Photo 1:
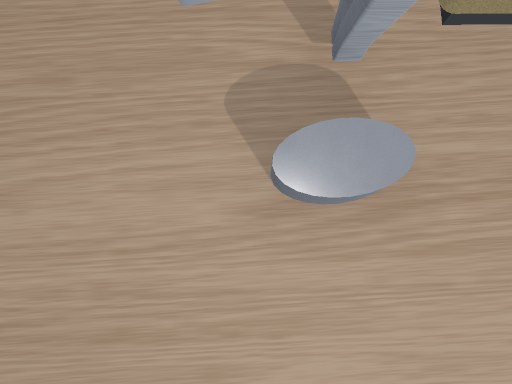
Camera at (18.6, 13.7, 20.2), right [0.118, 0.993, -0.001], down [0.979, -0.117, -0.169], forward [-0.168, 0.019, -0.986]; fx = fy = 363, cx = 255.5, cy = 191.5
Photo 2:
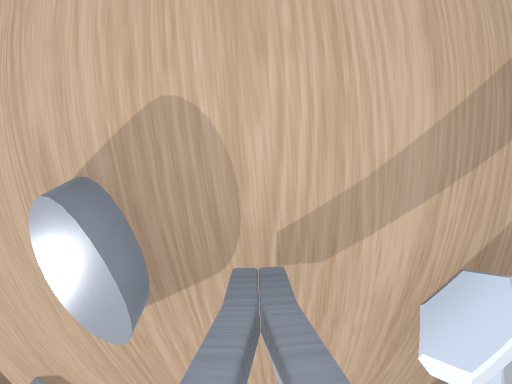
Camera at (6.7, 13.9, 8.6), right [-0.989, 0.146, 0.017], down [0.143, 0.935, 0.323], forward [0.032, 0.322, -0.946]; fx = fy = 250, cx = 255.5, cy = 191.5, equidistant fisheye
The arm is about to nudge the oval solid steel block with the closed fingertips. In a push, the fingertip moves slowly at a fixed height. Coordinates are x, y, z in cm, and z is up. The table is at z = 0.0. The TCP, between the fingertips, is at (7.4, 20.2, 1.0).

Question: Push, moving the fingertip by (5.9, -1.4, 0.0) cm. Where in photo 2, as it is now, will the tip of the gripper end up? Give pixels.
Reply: (113, 267)

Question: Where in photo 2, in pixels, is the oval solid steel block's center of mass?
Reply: (91, 266)

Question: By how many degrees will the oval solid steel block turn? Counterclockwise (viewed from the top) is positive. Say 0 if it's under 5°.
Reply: 0
